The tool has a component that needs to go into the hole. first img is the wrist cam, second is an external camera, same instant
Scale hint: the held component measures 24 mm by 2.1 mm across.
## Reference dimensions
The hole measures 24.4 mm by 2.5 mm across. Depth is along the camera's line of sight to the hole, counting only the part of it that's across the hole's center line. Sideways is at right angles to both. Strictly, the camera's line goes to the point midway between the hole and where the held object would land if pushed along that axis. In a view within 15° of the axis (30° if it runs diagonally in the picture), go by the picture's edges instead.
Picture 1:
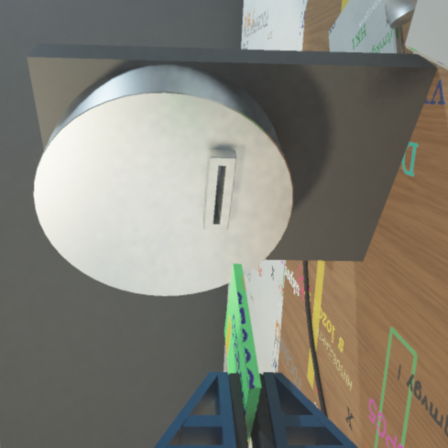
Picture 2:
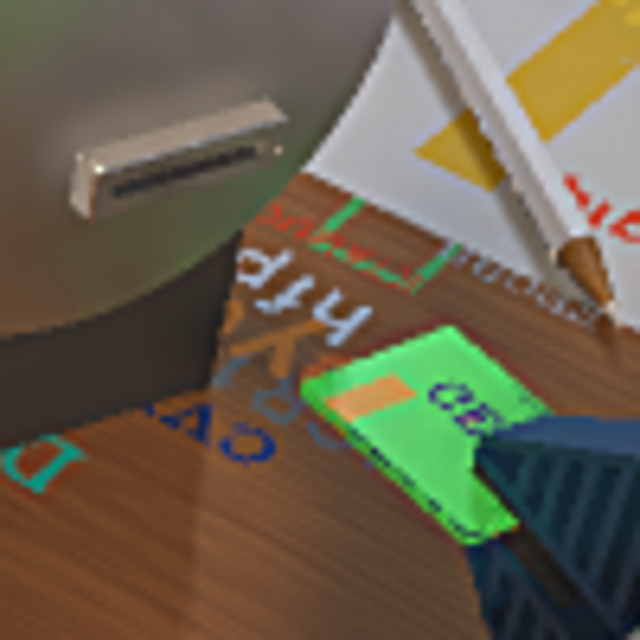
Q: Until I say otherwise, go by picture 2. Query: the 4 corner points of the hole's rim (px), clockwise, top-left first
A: (113, 185), (265, 140), (262, 155), (110, 200)
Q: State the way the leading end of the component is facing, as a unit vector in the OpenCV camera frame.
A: [-0.48, -0.58, 0.66]
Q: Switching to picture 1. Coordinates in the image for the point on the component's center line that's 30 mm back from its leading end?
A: (246, 415)
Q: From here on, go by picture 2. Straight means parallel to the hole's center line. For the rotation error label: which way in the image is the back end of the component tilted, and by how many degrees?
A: Right, 3.5°
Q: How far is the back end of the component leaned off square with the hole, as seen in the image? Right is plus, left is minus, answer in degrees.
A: 3.5°
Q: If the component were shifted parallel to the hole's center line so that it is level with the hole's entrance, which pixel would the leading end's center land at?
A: (188, 171)
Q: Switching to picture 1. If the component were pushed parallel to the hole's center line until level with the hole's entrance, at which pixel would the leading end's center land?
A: (219, 196)
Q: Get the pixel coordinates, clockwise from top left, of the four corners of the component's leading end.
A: (232, 262), (241, 263), (232, 330), (224, 330)
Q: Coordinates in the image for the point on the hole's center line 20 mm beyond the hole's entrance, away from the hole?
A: (224, 237)
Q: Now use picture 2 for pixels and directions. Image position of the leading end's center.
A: (374, 359)
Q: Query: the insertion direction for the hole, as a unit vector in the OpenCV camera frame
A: [-0.42, -0.61, 0.67]
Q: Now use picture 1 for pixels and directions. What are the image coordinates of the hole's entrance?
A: (219, 196)
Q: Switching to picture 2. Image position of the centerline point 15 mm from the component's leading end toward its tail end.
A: (452, 427)
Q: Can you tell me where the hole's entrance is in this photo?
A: (188, 170)
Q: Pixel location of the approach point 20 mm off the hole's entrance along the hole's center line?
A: (273, 256)
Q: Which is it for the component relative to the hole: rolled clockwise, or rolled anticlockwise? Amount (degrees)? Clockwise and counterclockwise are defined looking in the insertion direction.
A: Clockwise, 0.1°
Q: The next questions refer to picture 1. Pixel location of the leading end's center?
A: (232, 298)
